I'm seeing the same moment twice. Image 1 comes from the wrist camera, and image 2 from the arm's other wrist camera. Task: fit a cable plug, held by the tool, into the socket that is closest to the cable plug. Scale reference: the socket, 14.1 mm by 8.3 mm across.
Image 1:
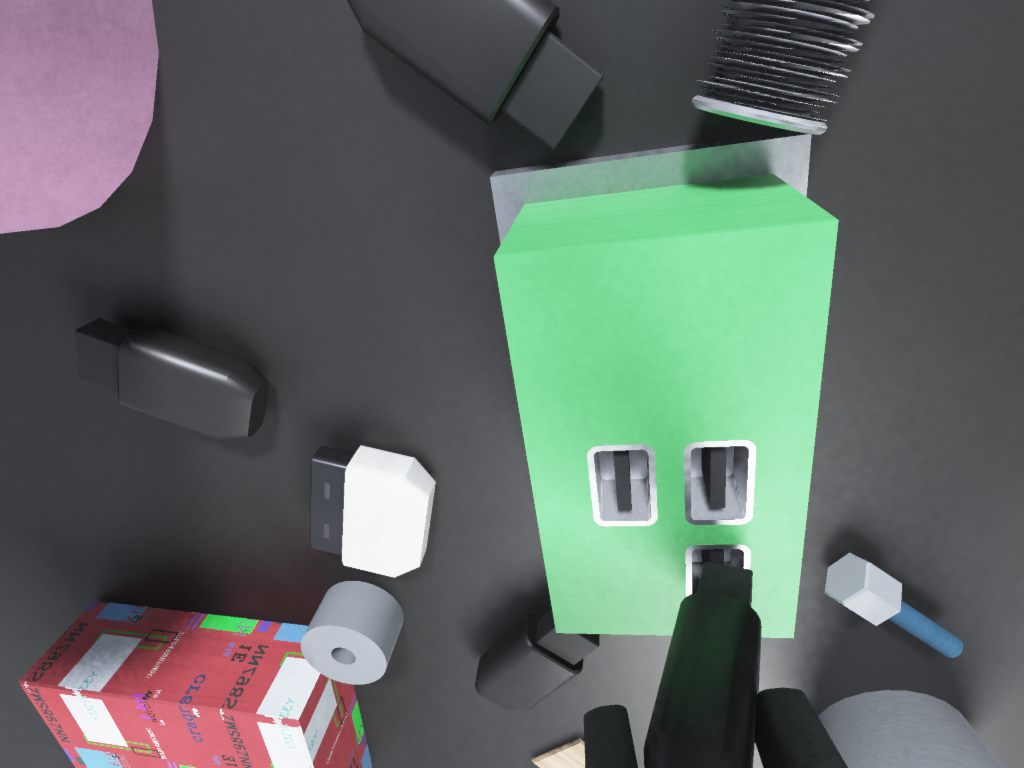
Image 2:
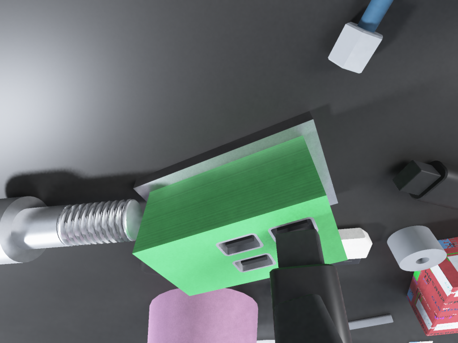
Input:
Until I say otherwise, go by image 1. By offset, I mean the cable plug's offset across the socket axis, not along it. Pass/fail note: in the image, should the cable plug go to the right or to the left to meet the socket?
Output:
To the left

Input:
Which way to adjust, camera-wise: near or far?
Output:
Near.

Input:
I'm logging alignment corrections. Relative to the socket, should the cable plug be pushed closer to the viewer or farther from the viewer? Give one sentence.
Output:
It should be pushed closer to the viewer.

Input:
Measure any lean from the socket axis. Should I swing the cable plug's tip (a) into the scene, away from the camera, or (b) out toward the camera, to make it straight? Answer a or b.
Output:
b

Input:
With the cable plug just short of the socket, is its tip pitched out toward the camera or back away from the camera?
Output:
Back away from the camera

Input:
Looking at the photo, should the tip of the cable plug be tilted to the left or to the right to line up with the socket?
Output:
To the left.

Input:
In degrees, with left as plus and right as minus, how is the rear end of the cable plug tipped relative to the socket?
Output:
+14°
